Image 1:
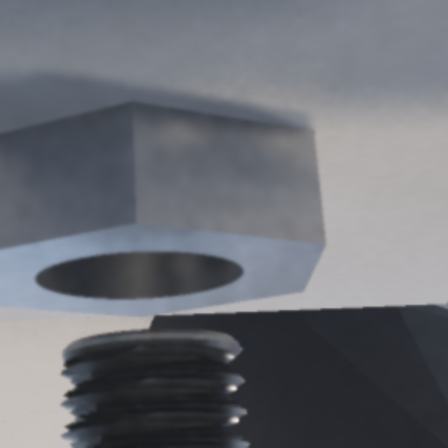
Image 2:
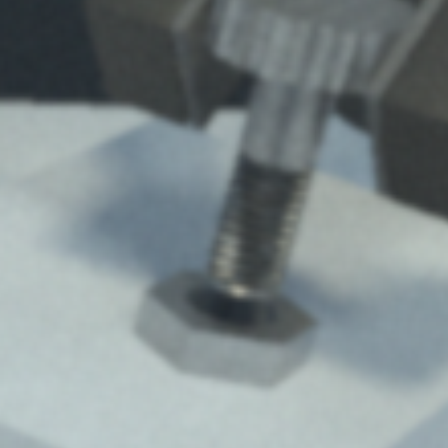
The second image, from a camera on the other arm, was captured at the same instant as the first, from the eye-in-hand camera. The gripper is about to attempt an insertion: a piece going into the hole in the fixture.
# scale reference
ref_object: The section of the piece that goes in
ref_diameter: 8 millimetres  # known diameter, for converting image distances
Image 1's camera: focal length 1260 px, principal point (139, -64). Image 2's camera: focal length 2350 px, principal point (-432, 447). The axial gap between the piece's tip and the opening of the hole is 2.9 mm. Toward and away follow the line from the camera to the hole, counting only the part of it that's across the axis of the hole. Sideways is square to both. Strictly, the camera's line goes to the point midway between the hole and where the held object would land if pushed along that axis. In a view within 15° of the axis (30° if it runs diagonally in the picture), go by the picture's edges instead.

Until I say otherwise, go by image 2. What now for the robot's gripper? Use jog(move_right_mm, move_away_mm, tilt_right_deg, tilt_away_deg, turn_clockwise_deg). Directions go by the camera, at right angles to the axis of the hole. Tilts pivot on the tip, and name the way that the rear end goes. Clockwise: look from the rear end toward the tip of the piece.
jog(-0.3, 0.2, 0, 0, 0)
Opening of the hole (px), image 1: (139, 277)
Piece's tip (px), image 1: (150, 344)
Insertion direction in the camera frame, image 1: [-0.04, -0.88, 0.47]
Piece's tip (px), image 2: (241, 281)
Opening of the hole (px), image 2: (231, 306)
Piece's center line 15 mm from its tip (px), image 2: (280, 144)
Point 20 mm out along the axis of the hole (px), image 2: (282, 122)
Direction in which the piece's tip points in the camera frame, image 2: [-0.12, 0.87, 0.48]
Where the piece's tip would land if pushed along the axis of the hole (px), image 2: (234, 307)
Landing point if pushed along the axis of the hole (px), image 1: (148, 276)
